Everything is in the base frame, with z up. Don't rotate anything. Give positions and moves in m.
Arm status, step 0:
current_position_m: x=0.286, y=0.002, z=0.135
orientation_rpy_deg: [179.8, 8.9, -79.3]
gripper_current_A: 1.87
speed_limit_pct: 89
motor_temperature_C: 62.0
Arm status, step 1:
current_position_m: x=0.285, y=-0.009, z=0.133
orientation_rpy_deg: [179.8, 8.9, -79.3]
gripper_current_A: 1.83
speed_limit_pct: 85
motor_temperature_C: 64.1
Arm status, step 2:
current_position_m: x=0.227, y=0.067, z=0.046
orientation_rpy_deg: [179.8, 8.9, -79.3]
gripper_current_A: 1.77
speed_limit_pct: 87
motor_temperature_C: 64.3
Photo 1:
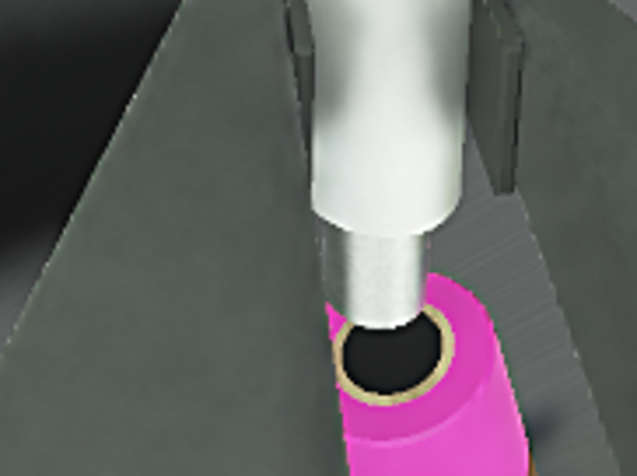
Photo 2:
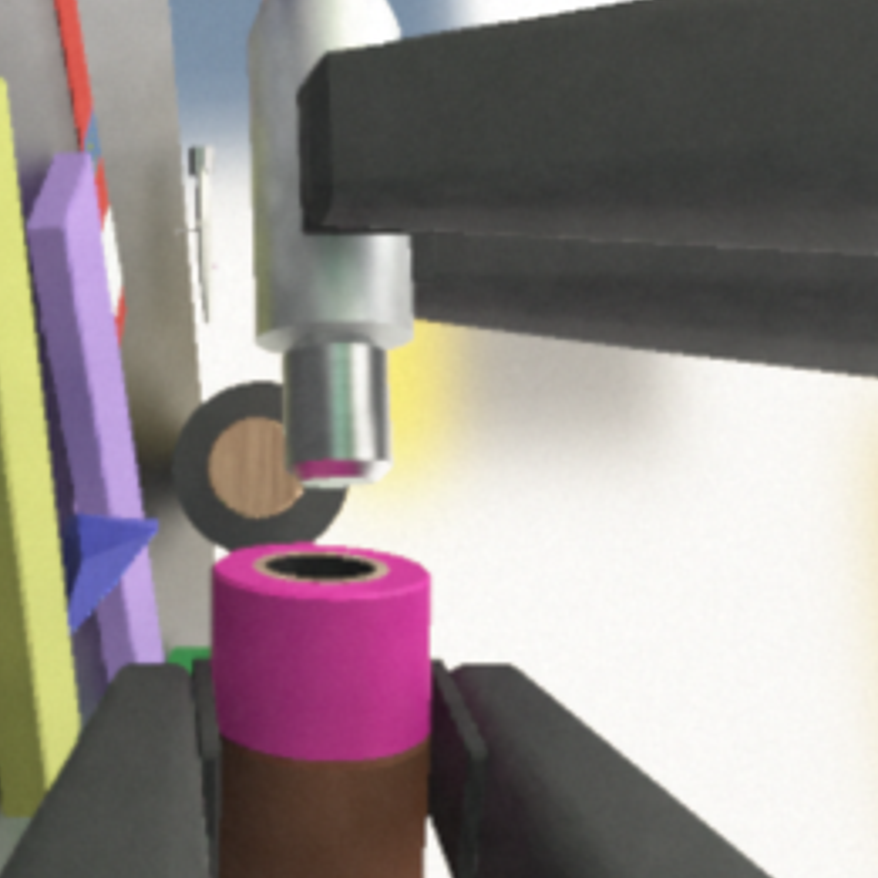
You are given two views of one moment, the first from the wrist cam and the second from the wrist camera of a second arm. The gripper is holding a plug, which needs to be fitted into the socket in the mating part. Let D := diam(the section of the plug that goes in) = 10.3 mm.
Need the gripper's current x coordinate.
0.227
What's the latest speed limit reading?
87%
